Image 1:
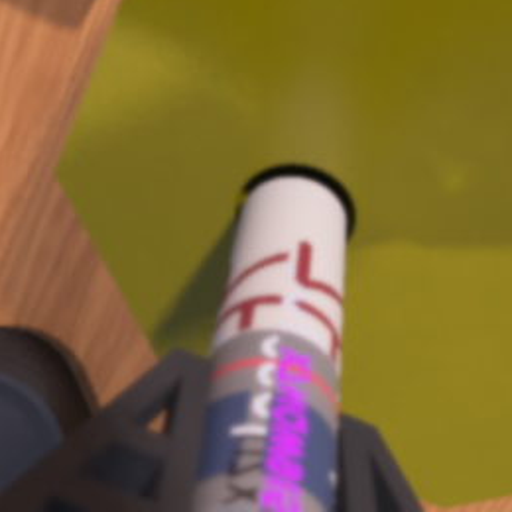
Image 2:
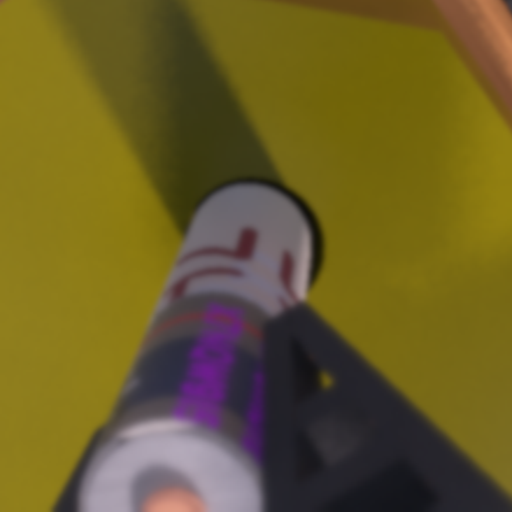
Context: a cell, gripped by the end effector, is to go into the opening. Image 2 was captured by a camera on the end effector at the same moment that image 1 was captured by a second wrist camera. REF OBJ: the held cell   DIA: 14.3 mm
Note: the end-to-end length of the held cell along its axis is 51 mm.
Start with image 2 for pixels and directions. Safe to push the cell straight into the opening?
Yes. It's lined up and straight, so slide it straight in.
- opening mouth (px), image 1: (295, 215)
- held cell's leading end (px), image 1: (293, 220)
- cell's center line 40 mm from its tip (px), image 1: (260, 467)
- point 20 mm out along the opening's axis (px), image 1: (281, 316)
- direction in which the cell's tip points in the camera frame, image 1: [0.08, -0.40, 0.91]
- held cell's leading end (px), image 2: (250, 241)
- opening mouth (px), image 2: (254, 245)
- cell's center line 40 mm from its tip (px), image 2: (197, 436)
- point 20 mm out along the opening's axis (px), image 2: (234, 324)
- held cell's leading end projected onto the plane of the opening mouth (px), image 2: (250, 240)
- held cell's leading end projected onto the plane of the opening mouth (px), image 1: (293, 219)
